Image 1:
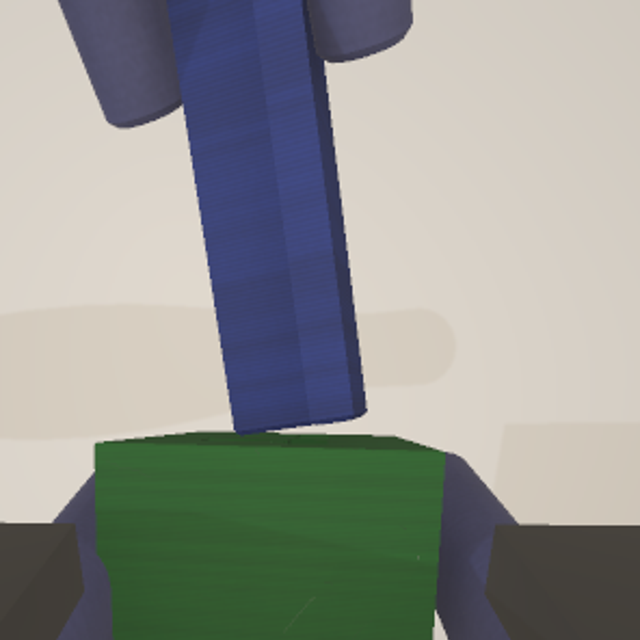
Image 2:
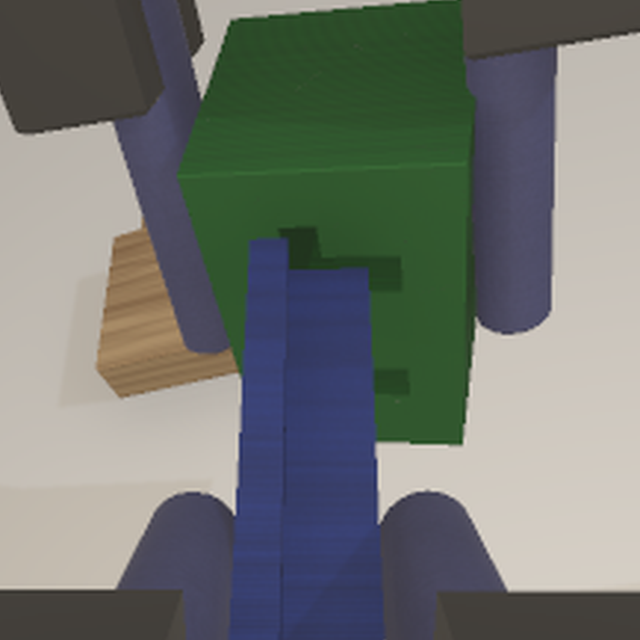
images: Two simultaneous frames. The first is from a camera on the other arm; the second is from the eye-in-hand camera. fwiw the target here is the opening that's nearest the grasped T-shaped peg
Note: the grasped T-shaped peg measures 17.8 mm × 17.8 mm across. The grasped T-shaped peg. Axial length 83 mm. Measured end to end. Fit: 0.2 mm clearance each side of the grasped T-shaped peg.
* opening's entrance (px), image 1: [265, 440]
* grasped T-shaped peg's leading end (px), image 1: [300, 426]
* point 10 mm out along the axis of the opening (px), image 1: [266, 370]
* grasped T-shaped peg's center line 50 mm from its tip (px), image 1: [246, 45]
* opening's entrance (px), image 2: [344, 274]
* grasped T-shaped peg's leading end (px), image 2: [309, 283]
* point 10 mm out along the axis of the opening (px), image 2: [334, 322]
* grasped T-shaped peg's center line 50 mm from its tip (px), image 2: [309, 558]
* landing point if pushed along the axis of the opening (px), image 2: [312, 273]
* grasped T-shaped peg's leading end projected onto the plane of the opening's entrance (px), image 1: [299, 441]
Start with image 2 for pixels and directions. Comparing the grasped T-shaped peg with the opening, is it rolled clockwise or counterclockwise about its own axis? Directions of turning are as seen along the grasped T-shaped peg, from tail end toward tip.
clockwise
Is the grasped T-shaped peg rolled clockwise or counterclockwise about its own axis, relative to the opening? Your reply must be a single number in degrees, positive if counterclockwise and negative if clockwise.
-8
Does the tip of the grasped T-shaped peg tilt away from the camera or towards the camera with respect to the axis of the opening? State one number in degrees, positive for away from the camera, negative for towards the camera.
4
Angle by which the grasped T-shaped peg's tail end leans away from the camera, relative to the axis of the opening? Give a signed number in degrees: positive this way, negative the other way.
-4
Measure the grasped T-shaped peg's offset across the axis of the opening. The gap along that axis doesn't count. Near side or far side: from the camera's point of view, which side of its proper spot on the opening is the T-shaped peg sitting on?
Far side
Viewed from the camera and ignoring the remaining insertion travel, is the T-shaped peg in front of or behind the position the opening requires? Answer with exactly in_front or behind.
behind
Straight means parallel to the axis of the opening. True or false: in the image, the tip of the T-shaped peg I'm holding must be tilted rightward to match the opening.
True
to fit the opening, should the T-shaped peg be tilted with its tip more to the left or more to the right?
right
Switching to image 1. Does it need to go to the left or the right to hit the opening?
left
